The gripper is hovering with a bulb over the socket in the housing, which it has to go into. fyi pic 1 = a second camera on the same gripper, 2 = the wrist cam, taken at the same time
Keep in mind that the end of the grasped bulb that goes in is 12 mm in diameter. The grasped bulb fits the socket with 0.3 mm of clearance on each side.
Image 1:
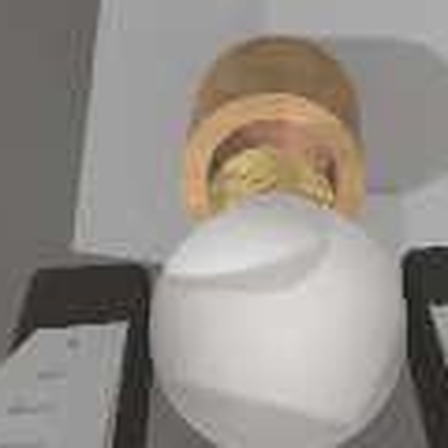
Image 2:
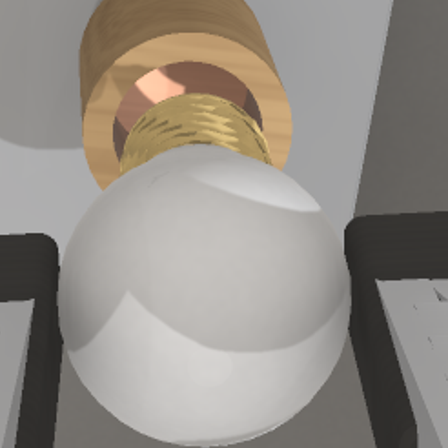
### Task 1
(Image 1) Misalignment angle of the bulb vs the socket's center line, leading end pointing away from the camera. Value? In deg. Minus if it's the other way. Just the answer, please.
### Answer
0

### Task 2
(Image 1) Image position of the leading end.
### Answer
(270, 205)

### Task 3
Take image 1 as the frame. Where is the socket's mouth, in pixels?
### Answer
(272, 181)

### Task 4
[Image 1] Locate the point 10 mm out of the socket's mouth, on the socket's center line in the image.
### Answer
(270, 222)

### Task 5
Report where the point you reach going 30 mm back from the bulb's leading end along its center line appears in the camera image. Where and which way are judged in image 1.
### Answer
(281, 360)

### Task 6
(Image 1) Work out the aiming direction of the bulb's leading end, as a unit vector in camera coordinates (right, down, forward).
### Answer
[-0.07, -0.32, 0.95]

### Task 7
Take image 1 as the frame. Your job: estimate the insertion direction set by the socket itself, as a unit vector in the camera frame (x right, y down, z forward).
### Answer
[-0.02, -0.32, 0.95]

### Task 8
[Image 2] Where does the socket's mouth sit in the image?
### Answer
(188, 132)

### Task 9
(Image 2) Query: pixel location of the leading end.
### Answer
(194, 159)

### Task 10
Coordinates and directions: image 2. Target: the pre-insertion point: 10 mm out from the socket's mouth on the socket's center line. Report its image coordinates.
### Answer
(197, 177)

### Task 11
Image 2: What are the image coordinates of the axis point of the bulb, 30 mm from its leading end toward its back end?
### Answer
(207, 334)

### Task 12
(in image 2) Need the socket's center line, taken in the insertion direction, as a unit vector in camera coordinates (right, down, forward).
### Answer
[-0.12, -0.31, 0.94]

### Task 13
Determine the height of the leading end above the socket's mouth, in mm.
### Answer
6.1 mm

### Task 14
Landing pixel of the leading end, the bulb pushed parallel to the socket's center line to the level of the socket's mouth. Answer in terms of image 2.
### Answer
(189, 132)

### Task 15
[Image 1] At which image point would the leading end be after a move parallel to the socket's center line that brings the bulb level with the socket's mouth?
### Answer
(271, 181)
